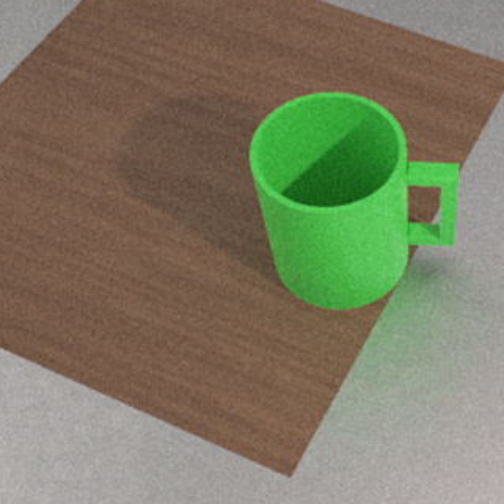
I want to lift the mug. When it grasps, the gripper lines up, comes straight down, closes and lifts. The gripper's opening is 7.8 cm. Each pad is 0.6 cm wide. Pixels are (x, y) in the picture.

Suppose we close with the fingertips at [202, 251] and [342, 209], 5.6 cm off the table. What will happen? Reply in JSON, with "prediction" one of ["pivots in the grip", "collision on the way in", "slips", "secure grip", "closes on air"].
{"prediction": "secure grip"}
